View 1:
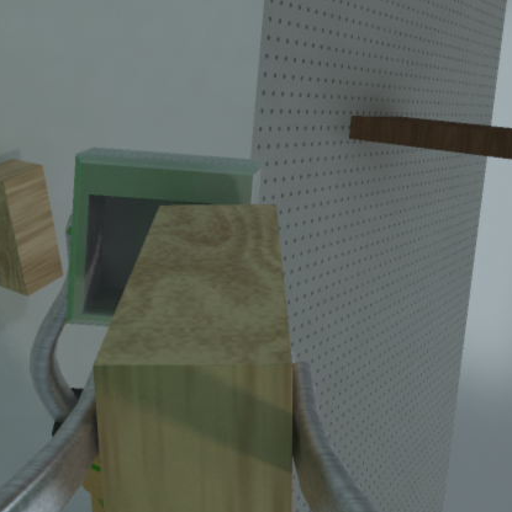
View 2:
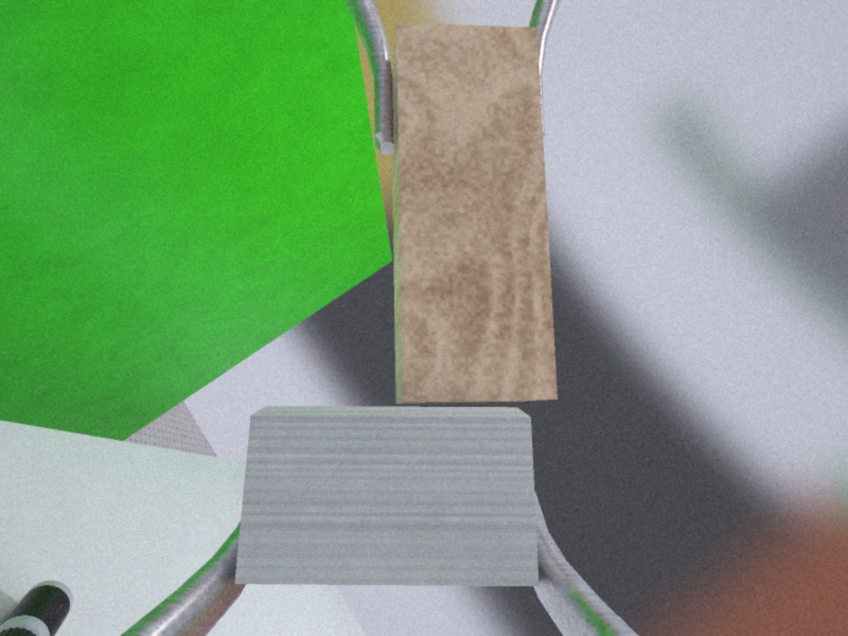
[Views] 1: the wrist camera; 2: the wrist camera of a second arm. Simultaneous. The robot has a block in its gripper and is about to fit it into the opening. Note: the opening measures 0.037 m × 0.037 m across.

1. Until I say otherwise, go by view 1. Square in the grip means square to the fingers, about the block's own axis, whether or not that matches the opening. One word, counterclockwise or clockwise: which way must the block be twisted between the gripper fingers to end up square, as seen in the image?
clockwise
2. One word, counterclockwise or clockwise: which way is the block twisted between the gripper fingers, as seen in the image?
counterclockwise
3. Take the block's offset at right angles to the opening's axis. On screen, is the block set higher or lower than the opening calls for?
higher
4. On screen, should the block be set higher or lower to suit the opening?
lower
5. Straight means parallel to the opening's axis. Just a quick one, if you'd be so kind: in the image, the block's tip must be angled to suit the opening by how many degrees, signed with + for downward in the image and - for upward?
+9.4°
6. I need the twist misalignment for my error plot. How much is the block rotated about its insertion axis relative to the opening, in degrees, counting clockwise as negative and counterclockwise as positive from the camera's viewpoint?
5.4°
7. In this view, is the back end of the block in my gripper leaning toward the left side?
Yes
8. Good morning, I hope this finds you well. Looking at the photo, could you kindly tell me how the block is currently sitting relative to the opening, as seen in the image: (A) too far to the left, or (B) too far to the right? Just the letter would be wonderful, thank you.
B
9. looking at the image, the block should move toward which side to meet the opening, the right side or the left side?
the left side
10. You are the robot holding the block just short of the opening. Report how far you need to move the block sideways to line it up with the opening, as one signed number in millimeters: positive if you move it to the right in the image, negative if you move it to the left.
-22.1 mm
